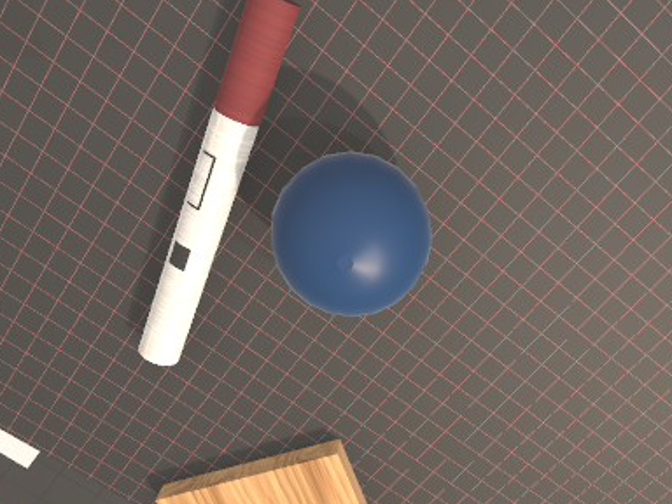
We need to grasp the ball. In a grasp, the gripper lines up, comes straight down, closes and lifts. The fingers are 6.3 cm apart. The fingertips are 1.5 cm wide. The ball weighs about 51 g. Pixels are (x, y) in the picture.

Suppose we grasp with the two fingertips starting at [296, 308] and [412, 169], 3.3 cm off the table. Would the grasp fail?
No
